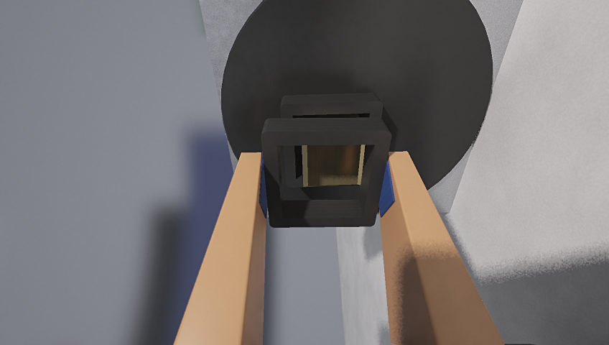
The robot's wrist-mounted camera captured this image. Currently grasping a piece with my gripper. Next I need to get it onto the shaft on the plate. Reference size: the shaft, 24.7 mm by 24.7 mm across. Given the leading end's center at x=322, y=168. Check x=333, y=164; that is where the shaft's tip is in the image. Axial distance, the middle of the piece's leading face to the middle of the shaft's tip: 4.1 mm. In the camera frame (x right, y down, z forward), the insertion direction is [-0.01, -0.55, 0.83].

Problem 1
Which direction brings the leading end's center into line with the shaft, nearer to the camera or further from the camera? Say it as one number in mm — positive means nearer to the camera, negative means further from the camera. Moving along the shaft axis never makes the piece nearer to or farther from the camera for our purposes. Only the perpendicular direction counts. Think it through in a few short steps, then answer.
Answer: Leading end at x=322, y=168, shaft at x=333, y=164
Gap along the axis ≈ 4.1 mm
Pushed straight on, it lands at x=321, y=162
Its miss has a component of 3.5 px nearer to the camera
Scale that way ≈ 2.13 px/mm
Offset = 3.5 / 2.13 = 1.6 mm
Answer: -1.6
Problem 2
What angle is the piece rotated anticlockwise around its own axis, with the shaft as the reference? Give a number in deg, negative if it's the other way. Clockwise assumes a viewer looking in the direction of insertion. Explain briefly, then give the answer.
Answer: Across its leading end, its midline runs from x=268, y=168 to x=375, y=167
Matched to the shaft, that would run from x=268, y=169 to x=375, y=166
So it's rolled about 1° clockwise
Answer: -1
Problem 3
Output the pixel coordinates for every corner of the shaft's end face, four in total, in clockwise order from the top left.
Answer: x=306, y=141, x=361, y=140, x=357, y=184, x=307, y=185
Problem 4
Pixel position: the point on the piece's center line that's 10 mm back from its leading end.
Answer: x=323, y=183
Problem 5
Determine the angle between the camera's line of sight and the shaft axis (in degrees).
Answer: 33°
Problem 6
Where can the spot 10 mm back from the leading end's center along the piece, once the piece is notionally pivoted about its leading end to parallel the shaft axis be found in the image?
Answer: x=323, y=183
